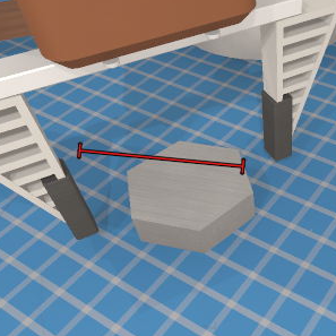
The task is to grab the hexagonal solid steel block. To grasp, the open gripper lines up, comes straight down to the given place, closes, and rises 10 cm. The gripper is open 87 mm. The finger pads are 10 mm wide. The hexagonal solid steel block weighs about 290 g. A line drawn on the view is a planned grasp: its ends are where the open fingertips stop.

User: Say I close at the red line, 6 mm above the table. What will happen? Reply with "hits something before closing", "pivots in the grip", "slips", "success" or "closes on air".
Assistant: hits something before closing
